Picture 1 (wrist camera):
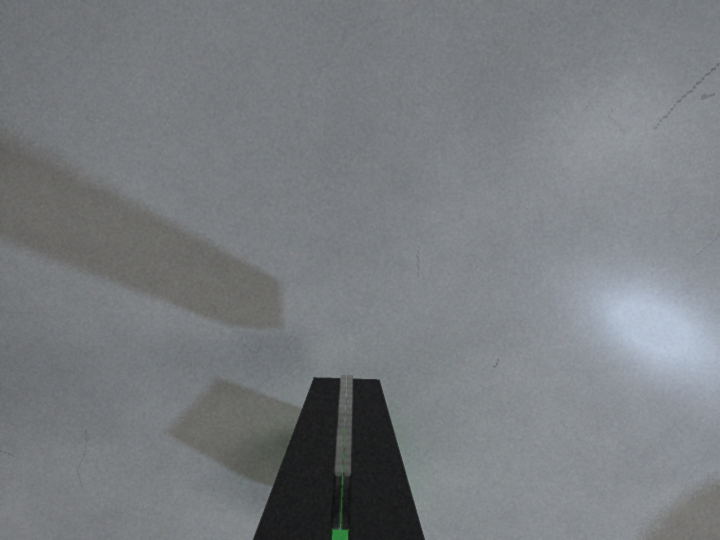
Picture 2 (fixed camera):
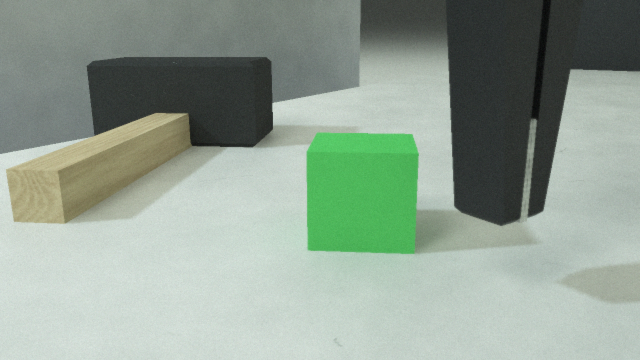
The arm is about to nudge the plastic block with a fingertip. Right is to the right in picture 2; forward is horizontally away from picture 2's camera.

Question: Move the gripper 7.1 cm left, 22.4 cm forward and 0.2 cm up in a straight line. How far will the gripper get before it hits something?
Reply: About 2.8 cm
